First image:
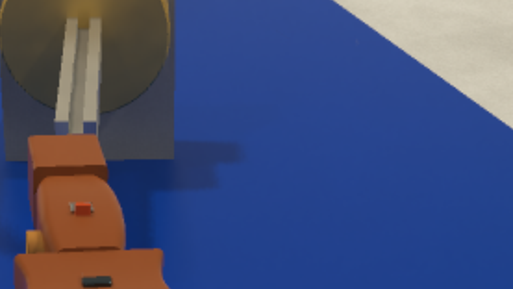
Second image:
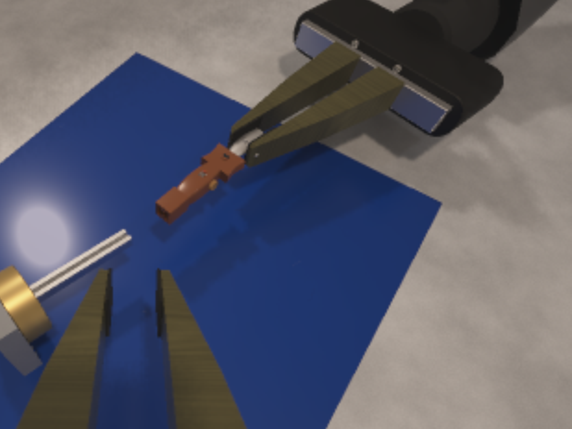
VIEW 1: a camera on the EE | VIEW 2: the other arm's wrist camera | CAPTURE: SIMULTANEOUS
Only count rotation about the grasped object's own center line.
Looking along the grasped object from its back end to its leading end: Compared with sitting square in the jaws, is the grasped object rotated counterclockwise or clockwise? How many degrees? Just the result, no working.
0°
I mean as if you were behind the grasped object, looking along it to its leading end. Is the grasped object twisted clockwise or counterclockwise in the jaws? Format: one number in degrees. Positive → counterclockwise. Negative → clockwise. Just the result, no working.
0
